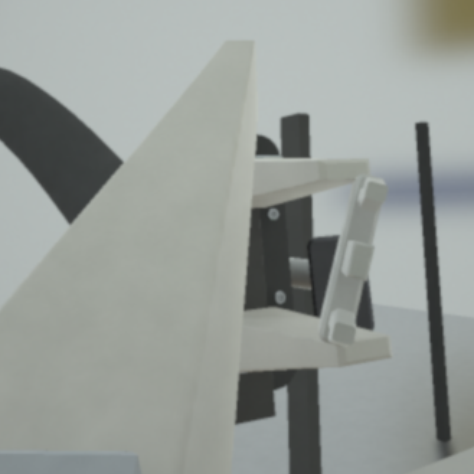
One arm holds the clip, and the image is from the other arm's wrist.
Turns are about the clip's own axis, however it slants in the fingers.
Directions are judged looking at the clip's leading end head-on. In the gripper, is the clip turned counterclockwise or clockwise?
Clockwise
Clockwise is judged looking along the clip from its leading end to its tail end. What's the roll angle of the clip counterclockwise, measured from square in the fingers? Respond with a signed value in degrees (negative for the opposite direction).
-20
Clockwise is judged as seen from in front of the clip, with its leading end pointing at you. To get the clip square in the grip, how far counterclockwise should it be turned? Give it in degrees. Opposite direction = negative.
20
